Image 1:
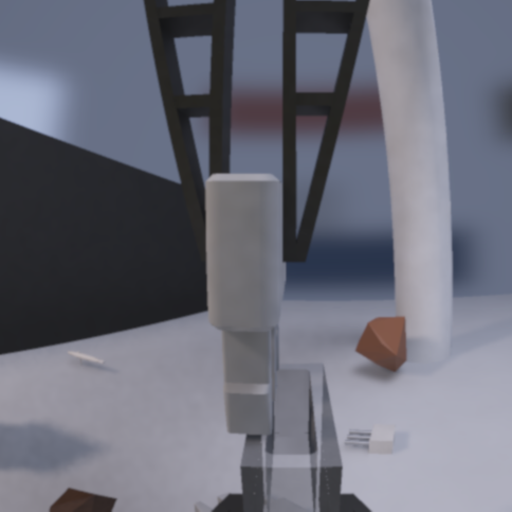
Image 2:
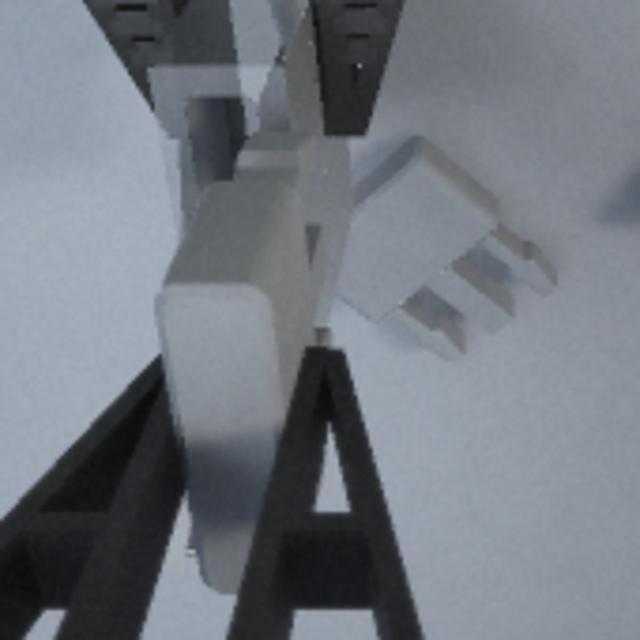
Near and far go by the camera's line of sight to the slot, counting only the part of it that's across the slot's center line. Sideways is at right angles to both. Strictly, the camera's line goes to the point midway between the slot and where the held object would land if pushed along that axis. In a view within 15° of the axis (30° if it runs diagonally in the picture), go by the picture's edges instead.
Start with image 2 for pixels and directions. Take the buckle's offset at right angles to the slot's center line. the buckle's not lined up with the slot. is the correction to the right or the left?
to the left

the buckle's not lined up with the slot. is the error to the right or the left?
to the right
